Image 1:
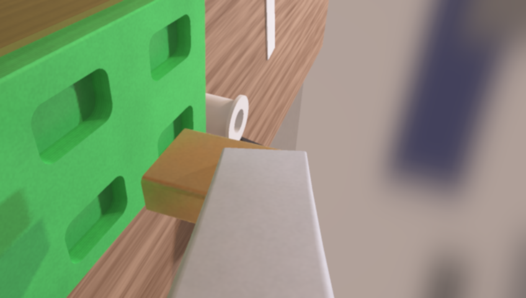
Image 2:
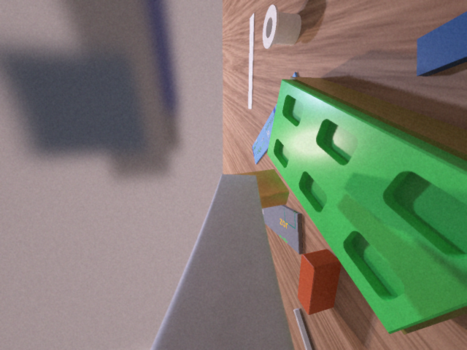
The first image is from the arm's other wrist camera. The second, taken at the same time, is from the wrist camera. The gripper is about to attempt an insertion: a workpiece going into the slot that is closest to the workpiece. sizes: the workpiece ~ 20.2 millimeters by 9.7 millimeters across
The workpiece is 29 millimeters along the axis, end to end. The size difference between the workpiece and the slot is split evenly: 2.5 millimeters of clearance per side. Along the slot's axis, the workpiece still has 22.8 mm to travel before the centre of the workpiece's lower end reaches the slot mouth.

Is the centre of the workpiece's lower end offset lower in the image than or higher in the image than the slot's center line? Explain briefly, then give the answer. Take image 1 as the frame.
Leading end at (167, 167), slot at (76, 114)
Gap along the axis ≈ 22.8 mm
Pushed straight in, it lands at (82, 142)
Its miss has a component of 25.7 px down in the image
Scale that way ≈ 4.31 px/mm
Offset = 25.7 / 4.31 = 6.0 mm
Answer: Lower
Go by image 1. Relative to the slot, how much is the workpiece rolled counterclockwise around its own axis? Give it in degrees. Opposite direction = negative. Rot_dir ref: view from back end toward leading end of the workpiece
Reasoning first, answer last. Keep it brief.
Across its leading end, its midline runs from (165, 150) to (170, 183)
Matched to the slot, that would run from (165, 149) to (169, 183)
So it's rolled about 2° counterclockwise
Answer: 2
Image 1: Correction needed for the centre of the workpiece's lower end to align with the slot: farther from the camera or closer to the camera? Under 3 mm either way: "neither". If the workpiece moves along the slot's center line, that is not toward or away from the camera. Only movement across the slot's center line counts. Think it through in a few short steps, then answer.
Image 1: leading end at (167, 167), slot at (76, 114)
Image 2: leading end at (279, 185), slot at (311, 191)
Let g be the gap along the axis, d the offset away from image 1's camera, and s the offset downward in image 1
s ≈ 6.0 mm
In image 1 it looks 21.0 mm out along the axis: 0.8 g + 0.6 d - 0.02 s = 21.0
In image 2 it looks -5.0 mm across the axis (down is positive): -1.0 d - 0.01 s = -5.0
Solving: g = 22.7 mm, d = 4.9 mm
Answer: Closer
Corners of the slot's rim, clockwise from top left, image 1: (26, 112), (106, 63), (114, 115), (44, 171)
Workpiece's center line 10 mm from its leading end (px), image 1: (207, 177)
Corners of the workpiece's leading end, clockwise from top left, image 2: (273, 167), (289, 191), (286, 205), (271, 181)
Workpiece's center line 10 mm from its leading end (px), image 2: (261, 188)
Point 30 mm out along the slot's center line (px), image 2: (264, 197)
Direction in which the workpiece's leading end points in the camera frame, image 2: [0.97, -0.13, 0.20]
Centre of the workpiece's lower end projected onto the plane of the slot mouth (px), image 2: (316, 181)
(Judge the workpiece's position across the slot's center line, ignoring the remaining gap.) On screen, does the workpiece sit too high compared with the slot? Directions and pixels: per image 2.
Yes
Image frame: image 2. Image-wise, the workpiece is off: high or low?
High
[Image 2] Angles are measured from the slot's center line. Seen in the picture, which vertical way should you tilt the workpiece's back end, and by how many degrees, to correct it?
Up, 2°
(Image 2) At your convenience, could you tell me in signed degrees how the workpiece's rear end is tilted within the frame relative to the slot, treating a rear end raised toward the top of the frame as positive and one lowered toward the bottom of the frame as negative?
-2°
